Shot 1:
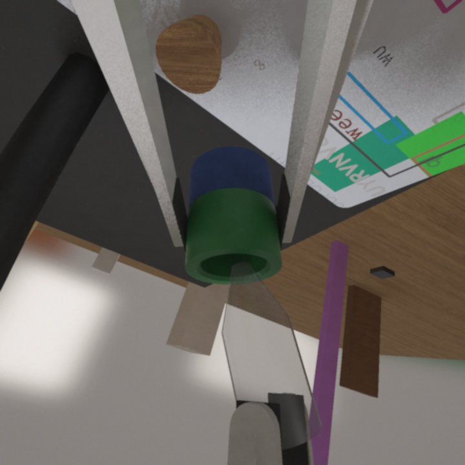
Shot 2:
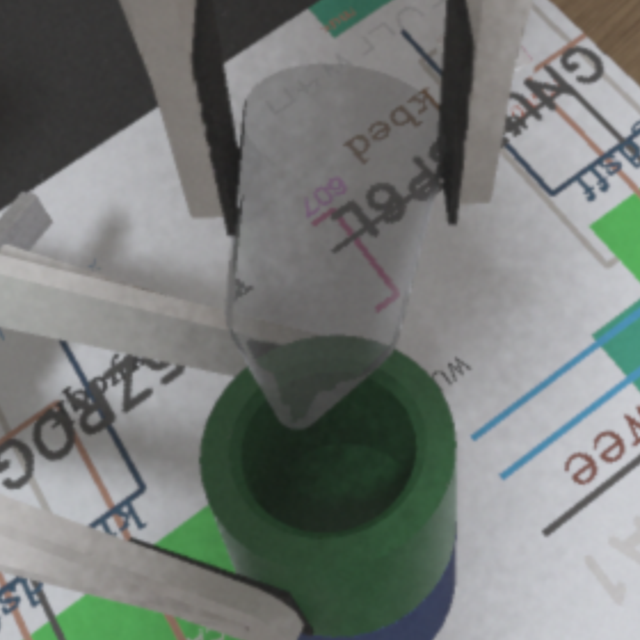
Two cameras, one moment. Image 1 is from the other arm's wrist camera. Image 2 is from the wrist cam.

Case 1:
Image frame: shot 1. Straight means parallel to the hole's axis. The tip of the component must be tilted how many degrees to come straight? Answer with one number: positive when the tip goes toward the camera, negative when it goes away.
-8.8°
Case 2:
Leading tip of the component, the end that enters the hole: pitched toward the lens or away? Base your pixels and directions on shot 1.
Toward the lens
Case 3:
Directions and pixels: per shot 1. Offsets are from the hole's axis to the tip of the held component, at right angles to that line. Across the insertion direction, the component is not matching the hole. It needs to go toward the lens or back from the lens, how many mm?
Back from the lens, 7.3 mm.
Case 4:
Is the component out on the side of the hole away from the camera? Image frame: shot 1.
No
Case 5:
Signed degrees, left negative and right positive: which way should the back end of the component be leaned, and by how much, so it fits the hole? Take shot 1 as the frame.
-11.4°
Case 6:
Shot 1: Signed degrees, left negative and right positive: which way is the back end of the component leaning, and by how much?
+11.4°
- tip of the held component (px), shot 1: [240, 264]
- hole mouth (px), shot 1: [233, 269]
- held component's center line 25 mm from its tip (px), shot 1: [254, 322]
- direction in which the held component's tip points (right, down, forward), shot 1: [-0.23, -0.91, 0.34]
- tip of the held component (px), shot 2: [296, 412]
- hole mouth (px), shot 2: [327, 442]
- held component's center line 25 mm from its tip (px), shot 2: [313, 317]
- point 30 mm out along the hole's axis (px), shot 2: [309, 345]
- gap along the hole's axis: 1.0 mm
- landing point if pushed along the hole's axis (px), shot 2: [297, 415]
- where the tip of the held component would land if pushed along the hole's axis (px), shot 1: [240, 262]
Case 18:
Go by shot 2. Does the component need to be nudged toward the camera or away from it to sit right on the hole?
Toward it
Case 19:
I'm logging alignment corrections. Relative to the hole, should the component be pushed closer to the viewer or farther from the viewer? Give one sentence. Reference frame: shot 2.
It should be pushed closer to the viewer.
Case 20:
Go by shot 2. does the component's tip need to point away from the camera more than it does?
yes
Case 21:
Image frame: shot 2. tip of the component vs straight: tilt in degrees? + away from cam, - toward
-4.5°
